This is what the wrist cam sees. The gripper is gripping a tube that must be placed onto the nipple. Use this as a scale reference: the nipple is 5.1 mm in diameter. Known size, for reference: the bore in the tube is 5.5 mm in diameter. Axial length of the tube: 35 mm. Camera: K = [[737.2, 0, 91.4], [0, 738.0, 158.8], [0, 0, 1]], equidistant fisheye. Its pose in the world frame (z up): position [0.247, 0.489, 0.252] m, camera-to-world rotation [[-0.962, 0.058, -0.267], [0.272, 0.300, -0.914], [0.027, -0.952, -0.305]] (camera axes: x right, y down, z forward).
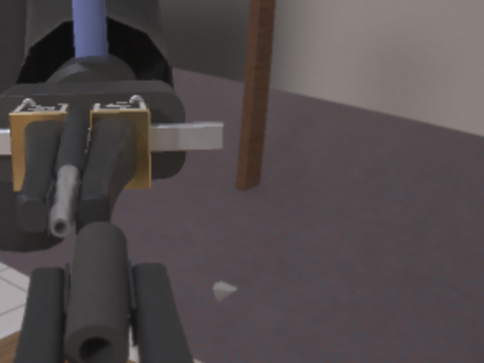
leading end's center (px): (101, 244)
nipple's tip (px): (60, 227)
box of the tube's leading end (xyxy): [75, 220, 127, 266]
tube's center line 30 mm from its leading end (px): (97, 334)
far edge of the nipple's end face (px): (59, 237)
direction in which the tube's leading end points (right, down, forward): [0.03, -0.36, 0.93]
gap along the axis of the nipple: 1.7 mm
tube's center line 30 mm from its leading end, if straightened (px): (97, 334)
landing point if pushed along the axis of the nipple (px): (101, 240)
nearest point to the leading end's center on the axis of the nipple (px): (60, 231)
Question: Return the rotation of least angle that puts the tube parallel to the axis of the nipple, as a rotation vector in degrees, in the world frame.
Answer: [0, 0, 0]
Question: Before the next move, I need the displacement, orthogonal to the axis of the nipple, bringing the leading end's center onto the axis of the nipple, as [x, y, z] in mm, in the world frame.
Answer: [7.6, -2.2, 2.3]
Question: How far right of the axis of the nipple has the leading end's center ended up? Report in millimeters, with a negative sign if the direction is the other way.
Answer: 8.0
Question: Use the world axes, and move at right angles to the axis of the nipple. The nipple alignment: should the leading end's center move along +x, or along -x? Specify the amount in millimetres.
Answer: +x, 7.6 mm
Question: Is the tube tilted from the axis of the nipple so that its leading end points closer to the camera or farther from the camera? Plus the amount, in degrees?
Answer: 0 deg
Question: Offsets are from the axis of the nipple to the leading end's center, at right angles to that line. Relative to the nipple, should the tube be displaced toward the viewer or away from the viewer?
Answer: Toward the viewer
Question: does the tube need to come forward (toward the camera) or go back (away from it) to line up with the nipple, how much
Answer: forward, 1.7 mm
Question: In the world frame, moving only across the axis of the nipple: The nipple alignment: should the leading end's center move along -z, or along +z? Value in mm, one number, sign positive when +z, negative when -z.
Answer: 2.3
